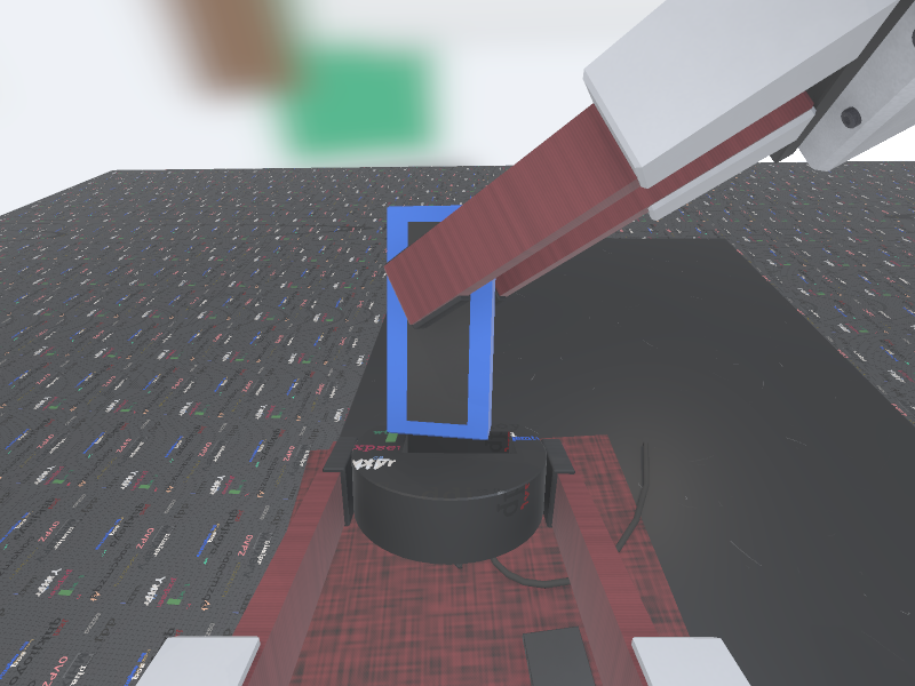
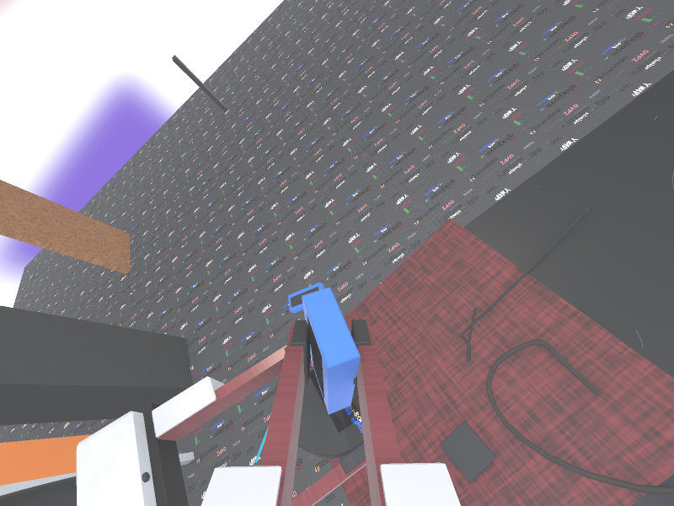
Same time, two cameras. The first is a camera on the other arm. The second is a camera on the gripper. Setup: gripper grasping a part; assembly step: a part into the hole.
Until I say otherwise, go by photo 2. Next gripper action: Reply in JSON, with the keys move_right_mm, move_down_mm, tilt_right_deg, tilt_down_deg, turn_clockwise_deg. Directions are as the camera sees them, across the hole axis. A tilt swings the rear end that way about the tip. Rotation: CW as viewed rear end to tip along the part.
{"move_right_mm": 3.1, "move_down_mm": 5.9, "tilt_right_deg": -4, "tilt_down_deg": 2, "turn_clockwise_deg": -10}

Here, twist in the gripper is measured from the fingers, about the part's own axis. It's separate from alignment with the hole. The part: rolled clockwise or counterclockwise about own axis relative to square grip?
Counterclockwise
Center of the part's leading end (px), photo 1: [440, 430]
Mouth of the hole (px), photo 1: [459, 441]
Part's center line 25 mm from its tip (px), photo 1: [441, 360]
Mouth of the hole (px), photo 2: [335, 393]
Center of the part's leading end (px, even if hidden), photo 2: [329, 381]
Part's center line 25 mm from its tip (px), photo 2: [329, 366]
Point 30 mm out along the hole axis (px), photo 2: [332, 378]
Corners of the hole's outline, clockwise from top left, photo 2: [307, 373], [331, 358], [364, 414], [338, 433]
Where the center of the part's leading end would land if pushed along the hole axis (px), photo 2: [330, 383]
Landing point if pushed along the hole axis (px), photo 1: [440, 441]
